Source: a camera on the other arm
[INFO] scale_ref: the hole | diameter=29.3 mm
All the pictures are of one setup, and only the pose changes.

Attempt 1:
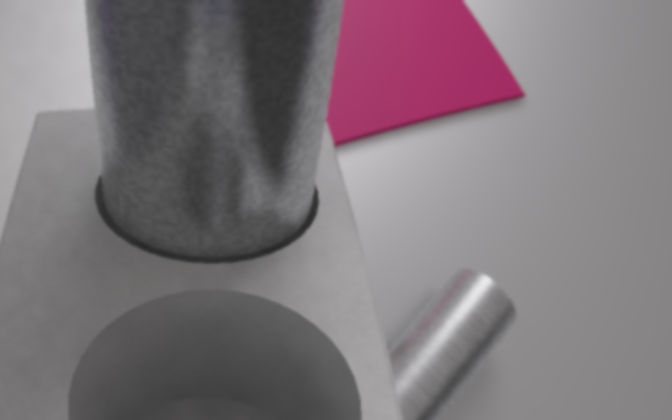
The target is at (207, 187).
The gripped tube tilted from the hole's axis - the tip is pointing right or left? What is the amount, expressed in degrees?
0.1 degrees right
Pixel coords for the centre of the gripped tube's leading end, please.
(207, 187)

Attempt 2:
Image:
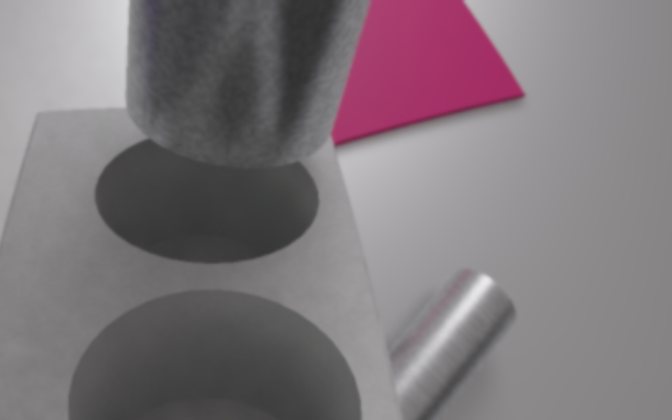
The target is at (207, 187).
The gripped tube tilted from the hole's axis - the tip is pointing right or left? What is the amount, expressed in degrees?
4.9 degrees left
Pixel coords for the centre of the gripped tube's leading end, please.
(230, 103)

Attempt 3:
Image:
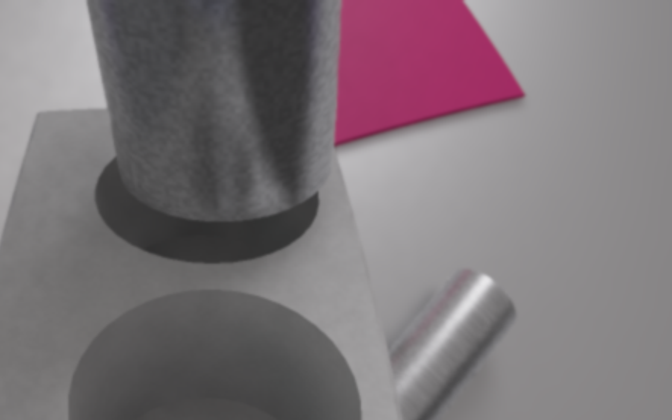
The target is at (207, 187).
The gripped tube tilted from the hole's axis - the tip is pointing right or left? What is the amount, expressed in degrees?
5.3 degrees right
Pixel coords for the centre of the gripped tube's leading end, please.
(225, 154)

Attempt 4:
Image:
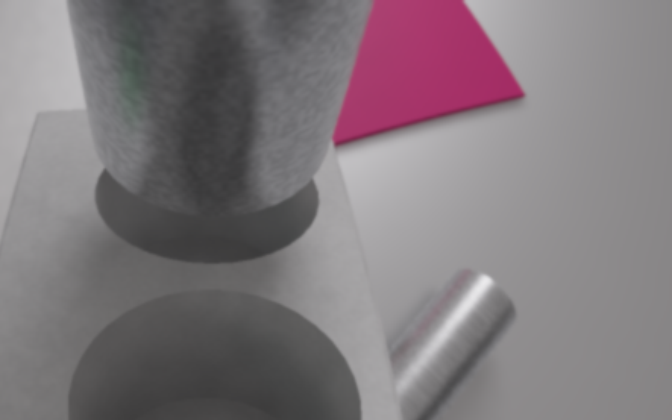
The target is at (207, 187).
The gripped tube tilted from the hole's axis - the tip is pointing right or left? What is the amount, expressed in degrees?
0.8 degrees left
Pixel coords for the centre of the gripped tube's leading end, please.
(211, 117)

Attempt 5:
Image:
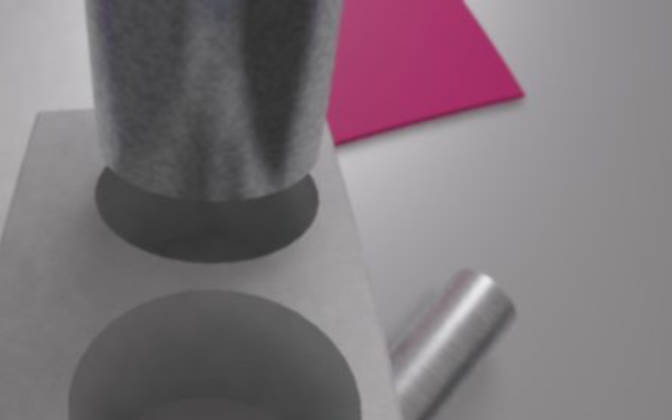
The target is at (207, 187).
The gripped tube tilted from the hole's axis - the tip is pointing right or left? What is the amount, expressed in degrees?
0.0 degrees
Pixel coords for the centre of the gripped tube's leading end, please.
(209, 134)

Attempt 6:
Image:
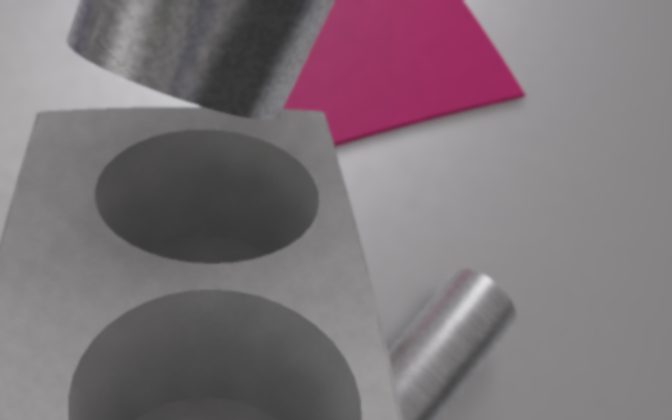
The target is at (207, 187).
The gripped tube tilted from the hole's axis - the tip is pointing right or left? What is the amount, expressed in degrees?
20.4 degrees left
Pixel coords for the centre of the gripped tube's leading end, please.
(175, 71)

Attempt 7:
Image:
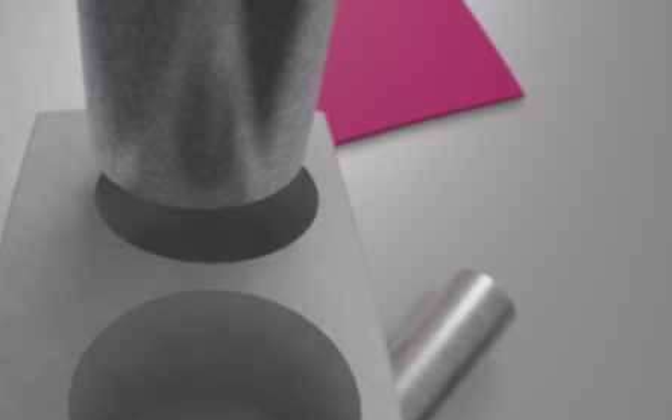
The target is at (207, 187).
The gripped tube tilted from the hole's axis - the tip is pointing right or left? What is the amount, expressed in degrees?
1.7 degrees left
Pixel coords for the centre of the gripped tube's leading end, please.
(198, 134)

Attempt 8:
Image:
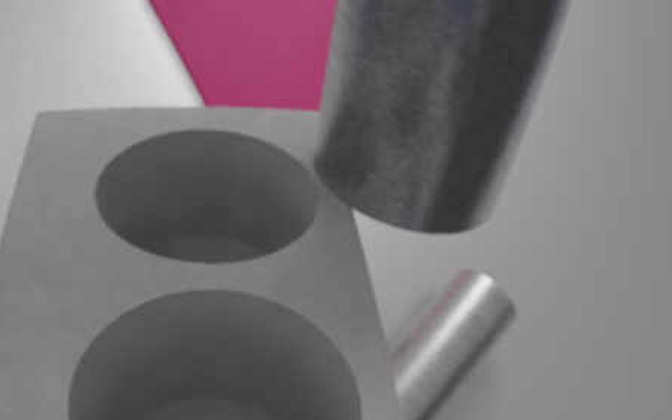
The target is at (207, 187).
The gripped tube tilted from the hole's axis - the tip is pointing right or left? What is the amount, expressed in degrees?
0.0 degrees
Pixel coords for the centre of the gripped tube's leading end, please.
(406, 171)
